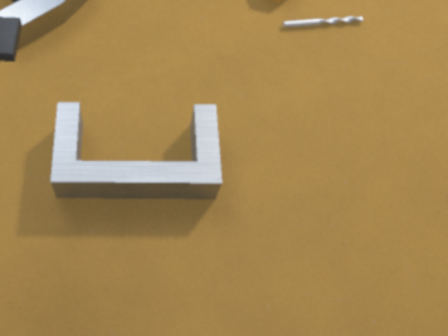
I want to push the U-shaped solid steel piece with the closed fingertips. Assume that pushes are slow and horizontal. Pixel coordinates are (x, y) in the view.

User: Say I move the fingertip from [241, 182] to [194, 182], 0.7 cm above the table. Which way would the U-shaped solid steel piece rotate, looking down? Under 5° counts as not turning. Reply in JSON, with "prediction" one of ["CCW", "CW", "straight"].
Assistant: {"prediction": "straight"}
